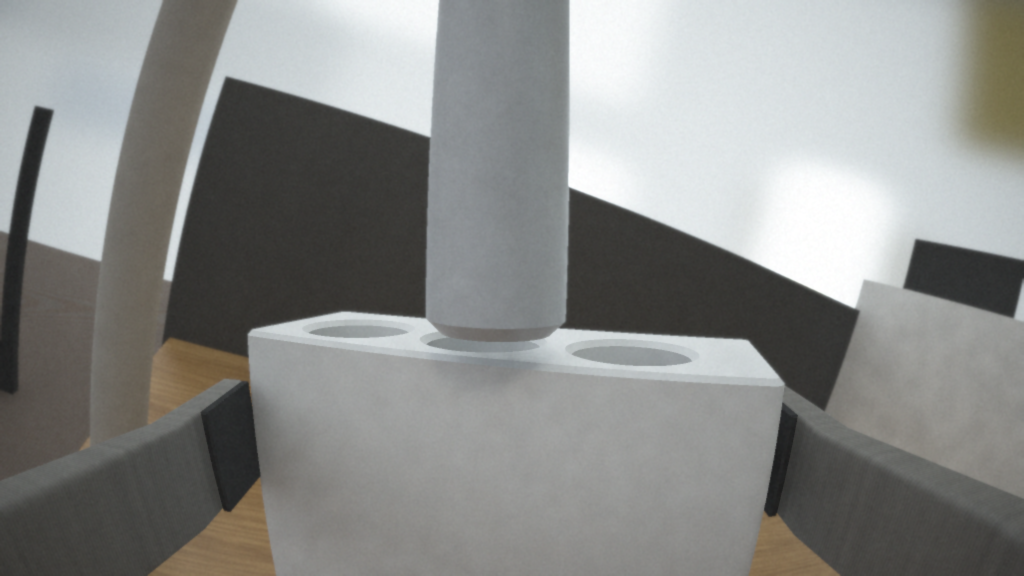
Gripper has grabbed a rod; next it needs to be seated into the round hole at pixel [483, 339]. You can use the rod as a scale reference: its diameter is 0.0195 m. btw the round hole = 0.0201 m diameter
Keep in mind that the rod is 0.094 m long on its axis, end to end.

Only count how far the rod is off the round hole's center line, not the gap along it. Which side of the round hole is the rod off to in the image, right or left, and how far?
Right, 1.9 mm
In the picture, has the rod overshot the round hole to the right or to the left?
It has overshot to the right.
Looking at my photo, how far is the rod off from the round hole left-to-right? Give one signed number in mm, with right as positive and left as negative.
+1.9 mm
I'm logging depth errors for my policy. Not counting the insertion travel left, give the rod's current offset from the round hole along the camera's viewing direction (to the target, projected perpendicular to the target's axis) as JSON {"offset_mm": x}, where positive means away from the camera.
{"offset_mm": -17.9}
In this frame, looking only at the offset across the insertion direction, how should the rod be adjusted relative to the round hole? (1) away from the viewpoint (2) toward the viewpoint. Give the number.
1
